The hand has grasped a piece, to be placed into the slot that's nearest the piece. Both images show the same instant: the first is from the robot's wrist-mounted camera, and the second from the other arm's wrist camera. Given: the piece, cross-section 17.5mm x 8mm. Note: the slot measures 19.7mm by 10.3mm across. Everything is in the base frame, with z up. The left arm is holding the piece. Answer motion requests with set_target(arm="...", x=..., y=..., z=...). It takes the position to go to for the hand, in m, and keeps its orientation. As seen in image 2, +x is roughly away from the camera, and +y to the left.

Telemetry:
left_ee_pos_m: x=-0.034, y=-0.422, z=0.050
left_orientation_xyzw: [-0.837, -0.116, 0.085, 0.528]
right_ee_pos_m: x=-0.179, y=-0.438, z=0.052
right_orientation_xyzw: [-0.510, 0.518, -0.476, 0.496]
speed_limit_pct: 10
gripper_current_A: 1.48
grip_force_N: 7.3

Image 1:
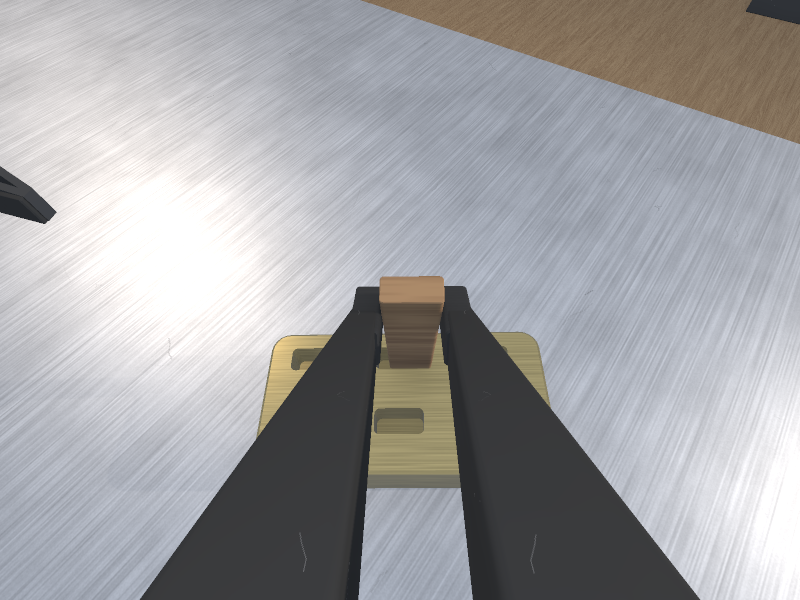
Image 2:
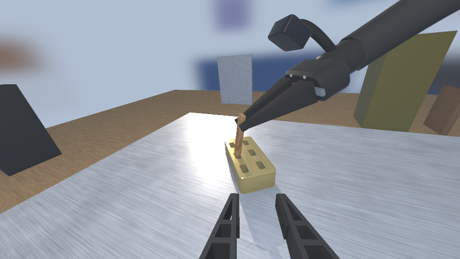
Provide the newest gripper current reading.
1.48 A
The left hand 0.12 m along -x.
set_target(arm="left", x=-0.154, y=-0.422, z=0.050)
